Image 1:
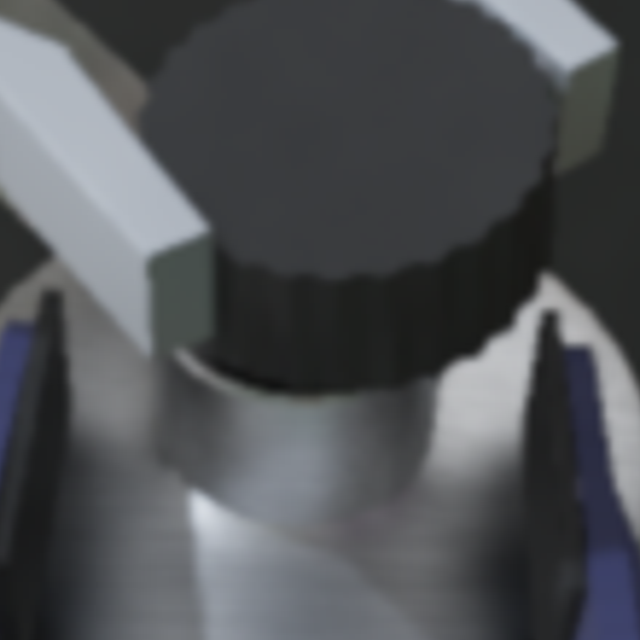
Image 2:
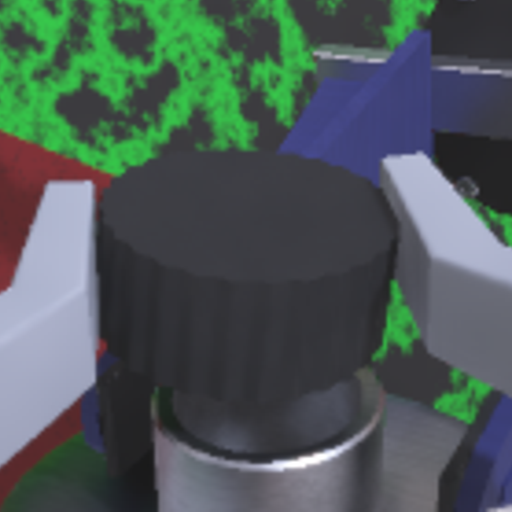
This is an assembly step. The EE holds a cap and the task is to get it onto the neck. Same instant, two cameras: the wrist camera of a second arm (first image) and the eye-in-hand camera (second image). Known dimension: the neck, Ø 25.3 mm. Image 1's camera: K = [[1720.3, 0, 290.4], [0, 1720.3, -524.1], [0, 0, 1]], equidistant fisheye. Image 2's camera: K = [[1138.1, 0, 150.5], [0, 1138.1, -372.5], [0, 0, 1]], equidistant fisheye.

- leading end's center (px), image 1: (355, 236)
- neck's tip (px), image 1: (301, 286)
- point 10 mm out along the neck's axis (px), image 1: (304, 206)
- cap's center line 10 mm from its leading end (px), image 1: (348, 154)
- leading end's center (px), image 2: (239, 319)
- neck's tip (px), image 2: (267, 396)
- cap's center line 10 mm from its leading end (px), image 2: (247, 243)
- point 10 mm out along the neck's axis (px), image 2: (266, 324)
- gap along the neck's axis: 8.5 mm
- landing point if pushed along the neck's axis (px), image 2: (241, 379)
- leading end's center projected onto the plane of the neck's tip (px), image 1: (351, 302)

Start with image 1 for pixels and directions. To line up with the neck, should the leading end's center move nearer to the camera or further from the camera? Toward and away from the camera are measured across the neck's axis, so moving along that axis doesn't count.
further

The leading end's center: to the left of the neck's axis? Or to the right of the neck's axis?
right

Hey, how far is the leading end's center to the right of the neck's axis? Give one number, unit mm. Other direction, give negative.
4.3

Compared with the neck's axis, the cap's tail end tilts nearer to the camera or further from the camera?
nearer

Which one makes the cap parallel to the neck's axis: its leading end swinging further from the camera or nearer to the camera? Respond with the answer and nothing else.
nearer

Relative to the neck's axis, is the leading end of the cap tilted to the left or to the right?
right
